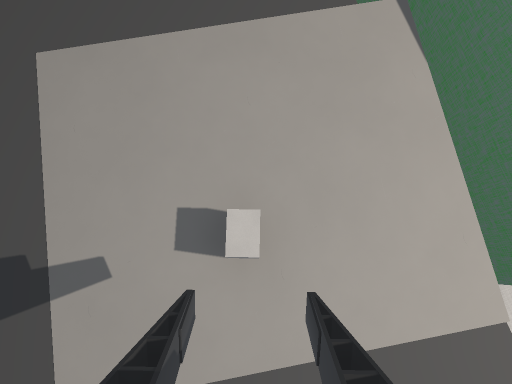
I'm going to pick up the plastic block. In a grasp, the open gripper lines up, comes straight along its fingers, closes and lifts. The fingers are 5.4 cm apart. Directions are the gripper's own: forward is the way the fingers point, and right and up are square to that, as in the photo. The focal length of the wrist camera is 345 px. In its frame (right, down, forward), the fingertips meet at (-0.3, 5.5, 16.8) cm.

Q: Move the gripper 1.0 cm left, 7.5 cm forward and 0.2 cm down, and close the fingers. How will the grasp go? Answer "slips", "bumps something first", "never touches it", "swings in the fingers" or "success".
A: never touches it

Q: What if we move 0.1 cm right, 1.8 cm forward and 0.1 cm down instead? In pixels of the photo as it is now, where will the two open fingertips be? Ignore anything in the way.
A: (203, 288) and (303, 290)

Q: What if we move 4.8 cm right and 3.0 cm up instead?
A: (296, 247) and (411, 250)

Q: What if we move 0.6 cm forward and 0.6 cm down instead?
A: (197, 308) and (303, 310)

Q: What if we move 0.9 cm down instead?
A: (195, 321) and (305, 323)

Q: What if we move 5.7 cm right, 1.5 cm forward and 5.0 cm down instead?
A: (302, 371) and (397, 373)

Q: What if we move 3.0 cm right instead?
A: (256, 305) and (367, 307)
